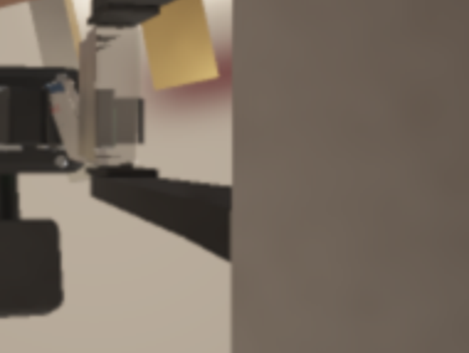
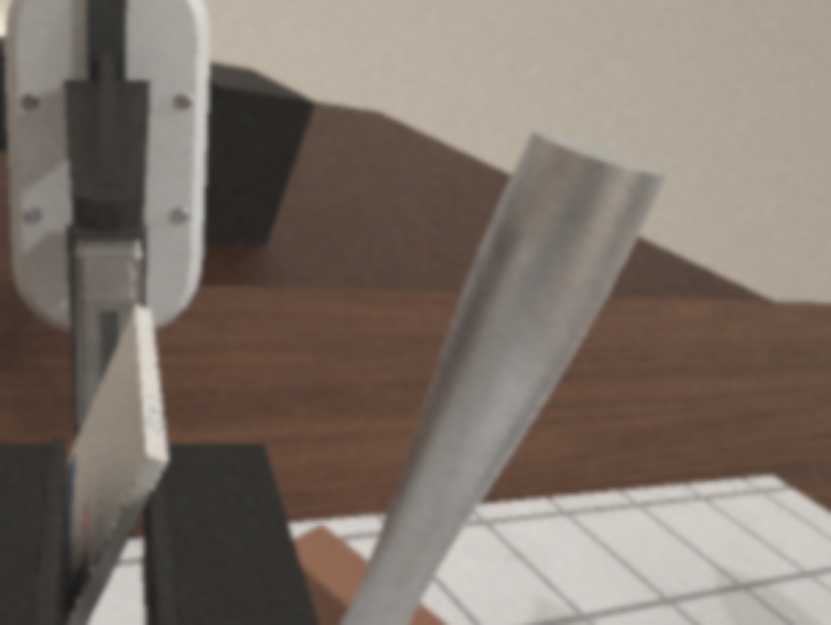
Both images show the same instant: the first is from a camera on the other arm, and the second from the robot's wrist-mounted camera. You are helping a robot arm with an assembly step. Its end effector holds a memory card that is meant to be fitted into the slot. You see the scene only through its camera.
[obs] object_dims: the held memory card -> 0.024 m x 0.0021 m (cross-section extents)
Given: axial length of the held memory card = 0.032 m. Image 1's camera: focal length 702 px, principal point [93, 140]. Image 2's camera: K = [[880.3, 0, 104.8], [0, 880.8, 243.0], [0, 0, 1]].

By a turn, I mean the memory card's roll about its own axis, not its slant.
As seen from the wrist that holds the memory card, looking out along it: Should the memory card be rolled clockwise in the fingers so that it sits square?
no
